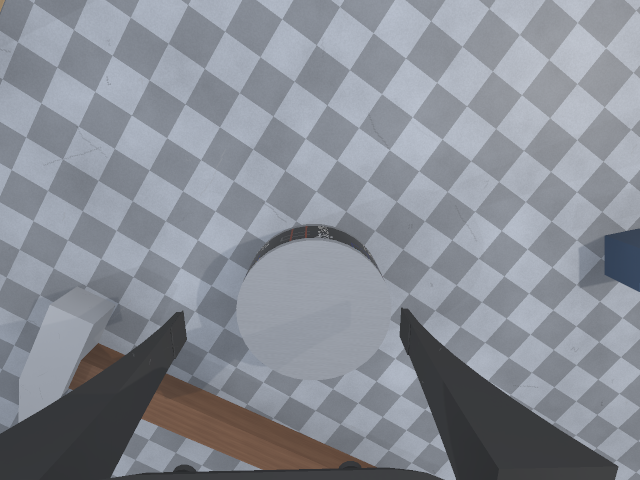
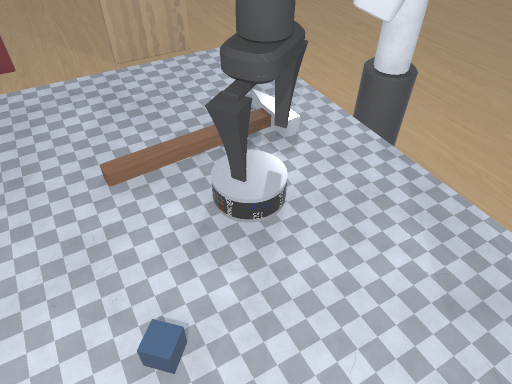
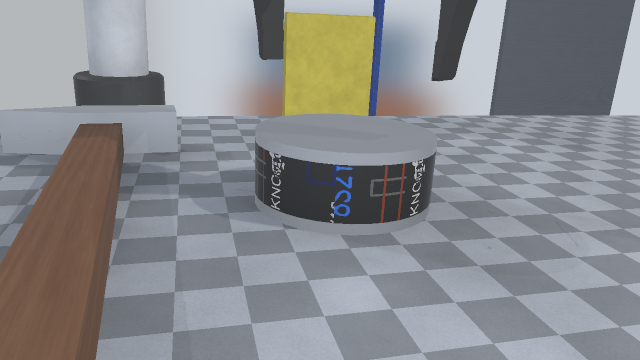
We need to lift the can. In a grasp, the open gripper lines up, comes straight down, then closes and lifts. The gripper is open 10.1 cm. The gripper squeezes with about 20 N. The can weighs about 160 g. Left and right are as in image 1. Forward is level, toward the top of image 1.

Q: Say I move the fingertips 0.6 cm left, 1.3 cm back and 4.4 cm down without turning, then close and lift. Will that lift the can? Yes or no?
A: No

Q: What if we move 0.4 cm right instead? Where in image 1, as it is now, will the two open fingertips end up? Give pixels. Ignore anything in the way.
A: (194, 325) and (409, 321)

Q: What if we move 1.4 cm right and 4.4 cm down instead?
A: (234, 286) and (407, 284)

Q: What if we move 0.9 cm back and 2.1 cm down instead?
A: (200, 320) and (390, 318)

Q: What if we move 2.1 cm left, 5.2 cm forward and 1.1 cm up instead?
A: (110, 222) and (363, 220)

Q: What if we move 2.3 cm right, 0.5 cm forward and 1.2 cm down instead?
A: (239, 304) and (441, 301)

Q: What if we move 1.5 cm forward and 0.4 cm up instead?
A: (178, 299) and (404, 296)

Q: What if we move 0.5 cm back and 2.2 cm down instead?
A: (199, 313) and (390, 310)
